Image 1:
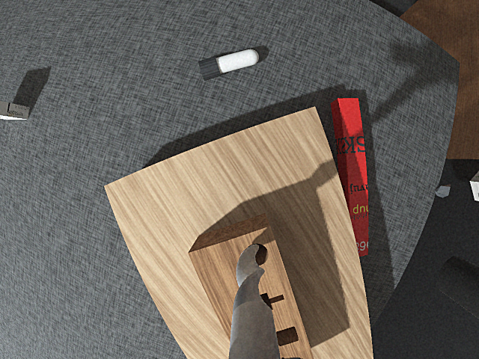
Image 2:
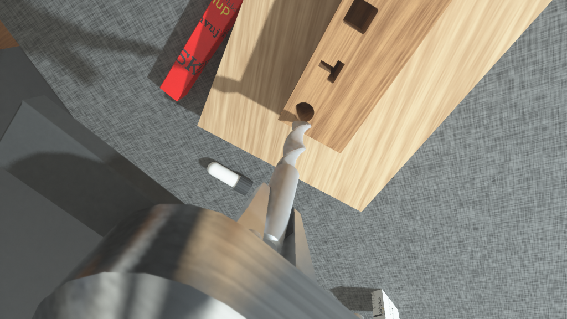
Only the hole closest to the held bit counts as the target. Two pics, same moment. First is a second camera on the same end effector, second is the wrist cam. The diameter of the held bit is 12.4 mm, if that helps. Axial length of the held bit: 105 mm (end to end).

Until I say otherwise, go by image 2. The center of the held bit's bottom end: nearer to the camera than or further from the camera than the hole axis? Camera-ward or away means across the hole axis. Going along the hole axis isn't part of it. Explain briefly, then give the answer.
Image 2: leading end at (301, 124), hole at (303, 112)
Image 1: leading end at (249, 252), hole at (256, 254)
Let g be the gap along the axis, d the offset away from image 2's camera, and s the offset to the right in image 2
s ≈ 1.2 mm
In image 2 it looks 7.8 mm out along the axis: 0.37 g + 0.93 d - 0.01 s = 7.8
In image 1 it looks -1.8 mm out along the axis: 0.37 g - 0.85 d + 0.38 s = -1.8
Solving: g = 6.9 mm, d = 5.7 mm
Answer: Further
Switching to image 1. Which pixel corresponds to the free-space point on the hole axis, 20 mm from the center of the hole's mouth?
(258, 269)
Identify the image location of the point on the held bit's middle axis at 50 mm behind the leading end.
(251, 302)
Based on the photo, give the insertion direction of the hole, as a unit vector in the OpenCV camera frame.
[0.03, -0.10, 0.99]
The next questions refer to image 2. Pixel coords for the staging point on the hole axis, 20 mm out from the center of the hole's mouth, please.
(299, 124)
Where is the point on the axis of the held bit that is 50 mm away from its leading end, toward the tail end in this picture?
(289, 164)
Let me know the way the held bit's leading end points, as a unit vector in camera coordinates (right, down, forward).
[0.18, -0.50, 0.85]
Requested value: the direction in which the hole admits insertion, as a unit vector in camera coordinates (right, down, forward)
[0.17, -0.50, 0.85]
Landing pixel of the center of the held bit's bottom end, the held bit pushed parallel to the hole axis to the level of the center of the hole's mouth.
(303, 120)
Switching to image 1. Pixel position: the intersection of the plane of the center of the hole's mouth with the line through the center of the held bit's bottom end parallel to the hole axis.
(249, 248)
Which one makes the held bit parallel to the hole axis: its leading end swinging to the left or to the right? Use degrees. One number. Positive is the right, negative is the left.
0
